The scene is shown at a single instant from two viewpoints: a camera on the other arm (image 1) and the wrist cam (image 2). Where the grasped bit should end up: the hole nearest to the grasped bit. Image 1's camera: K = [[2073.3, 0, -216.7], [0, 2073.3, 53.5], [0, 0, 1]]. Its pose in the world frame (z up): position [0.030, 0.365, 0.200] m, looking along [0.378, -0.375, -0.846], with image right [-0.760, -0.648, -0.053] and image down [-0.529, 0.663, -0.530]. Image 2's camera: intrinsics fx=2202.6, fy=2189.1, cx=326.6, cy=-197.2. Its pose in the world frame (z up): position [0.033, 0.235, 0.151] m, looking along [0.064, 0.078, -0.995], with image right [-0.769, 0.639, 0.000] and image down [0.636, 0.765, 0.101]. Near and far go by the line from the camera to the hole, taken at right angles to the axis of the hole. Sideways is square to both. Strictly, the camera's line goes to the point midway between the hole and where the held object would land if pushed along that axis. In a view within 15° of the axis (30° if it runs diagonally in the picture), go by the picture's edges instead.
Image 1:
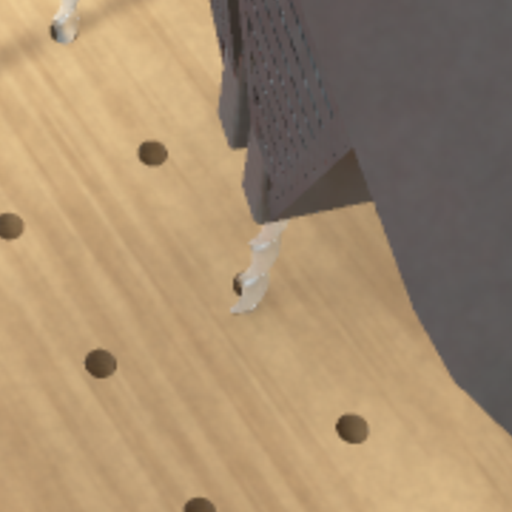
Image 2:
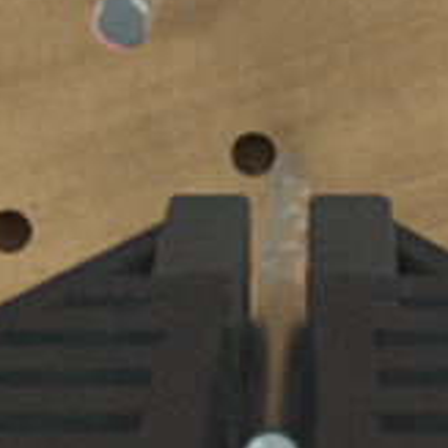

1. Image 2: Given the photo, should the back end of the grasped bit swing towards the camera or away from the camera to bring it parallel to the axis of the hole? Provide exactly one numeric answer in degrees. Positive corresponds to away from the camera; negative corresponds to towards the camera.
0
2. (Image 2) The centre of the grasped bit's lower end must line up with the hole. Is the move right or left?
left
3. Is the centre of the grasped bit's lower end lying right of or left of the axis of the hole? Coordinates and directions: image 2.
right
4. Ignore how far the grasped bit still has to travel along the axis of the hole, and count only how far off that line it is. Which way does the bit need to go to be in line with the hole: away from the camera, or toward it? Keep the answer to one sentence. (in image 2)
It needs to go toward the camera.
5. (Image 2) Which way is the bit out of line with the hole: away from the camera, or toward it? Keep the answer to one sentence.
It is out of line away from the camera.
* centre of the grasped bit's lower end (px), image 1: (244, 308)
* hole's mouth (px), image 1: (248, 285)
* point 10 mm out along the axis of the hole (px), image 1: (261, 243)
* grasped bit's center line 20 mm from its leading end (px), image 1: (271, 223)
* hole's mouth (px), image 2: (253, 154)
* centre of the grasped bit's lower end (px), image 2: (289, 171)
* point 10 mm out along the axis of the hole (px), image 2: (248, 191)
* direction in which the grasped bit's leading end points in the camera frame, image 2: [0.00, -0.10, 0.99]
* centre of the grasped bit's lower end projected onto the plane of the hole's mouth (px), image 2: (289, 171)
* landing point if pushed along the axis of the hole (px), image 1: (244, 309)
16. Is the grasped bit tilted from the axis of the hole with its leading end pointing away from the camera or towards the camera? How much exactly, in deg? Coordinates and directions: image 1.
0°
